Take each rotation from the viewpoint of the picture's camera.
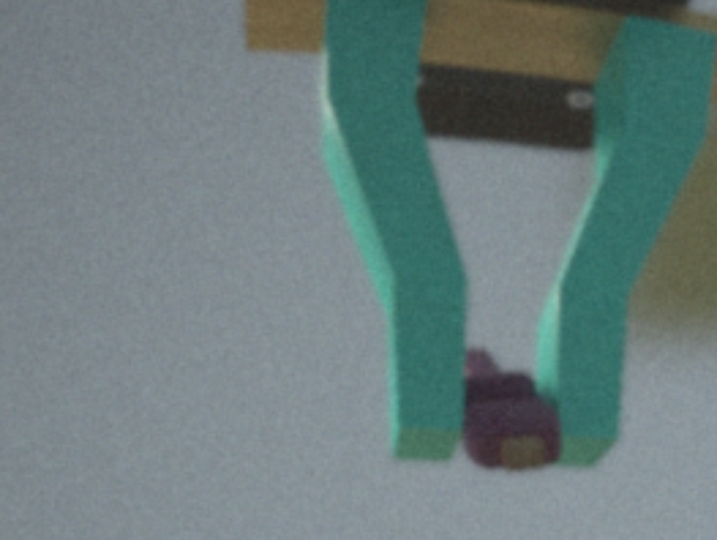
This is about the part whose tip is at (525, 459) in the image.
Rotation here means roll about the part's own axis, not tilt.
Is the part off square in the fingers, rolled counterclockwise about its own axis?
Yes
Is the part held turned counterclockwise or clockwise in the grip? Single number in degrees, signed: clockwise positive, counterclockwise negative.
-8
